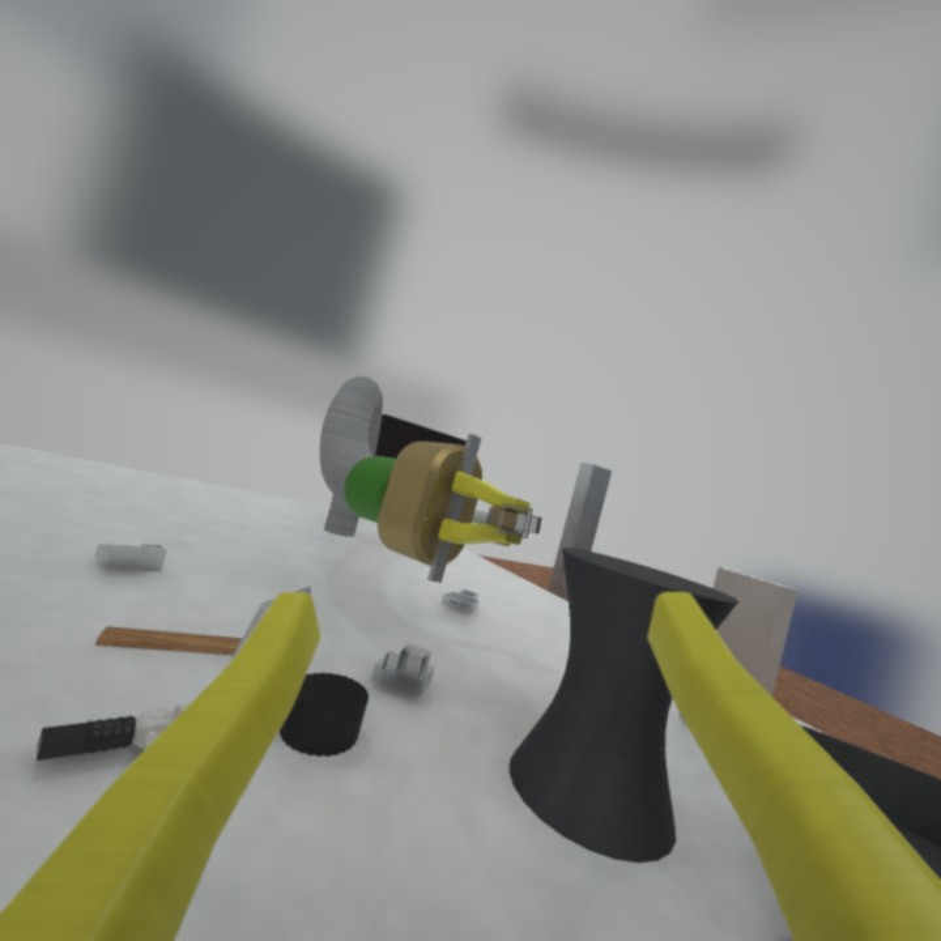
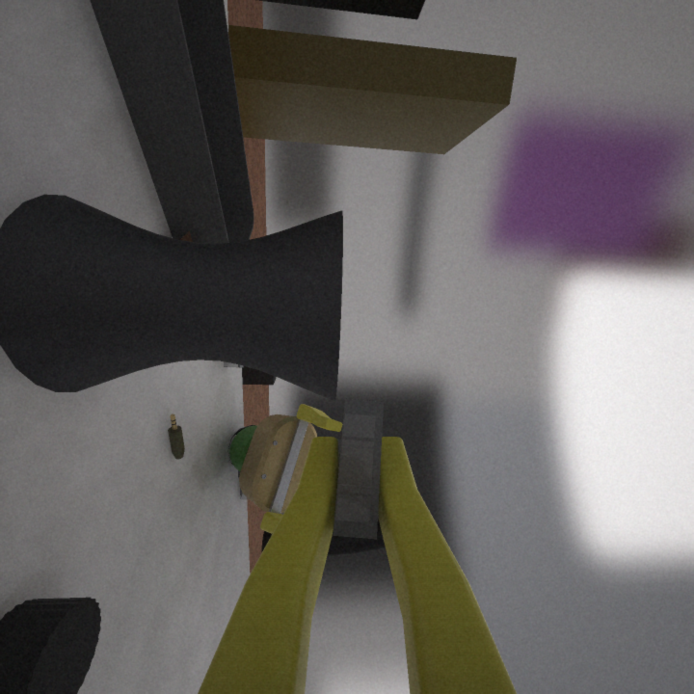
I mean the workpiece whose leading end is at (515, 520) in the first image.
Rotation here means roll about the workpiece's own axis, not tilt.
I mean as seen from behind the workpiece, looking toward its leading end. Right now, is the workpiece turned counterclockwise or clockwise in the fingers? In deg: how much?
Clockwise, 4°
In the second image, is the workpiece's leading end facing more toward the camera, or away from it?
Away
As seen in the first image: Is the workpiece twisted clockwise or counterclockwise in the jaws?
Counterclockwise
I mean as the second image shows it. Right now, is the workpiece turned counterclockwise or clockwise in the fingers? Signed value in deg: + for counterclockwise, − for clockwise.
-4
